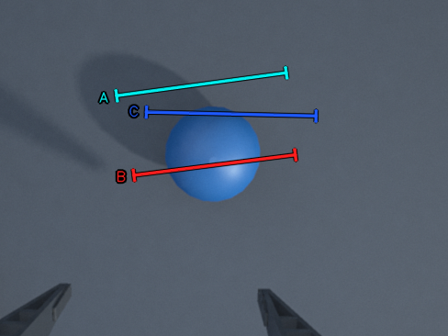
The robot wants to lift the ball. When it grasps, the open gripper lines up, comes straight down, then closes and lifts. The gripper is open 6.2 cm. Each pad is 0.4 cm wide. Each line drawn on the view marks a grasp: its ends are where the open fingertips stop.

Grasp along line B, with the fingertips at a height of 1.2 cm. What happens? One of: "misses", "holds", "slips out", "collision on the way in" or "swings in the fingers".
holds
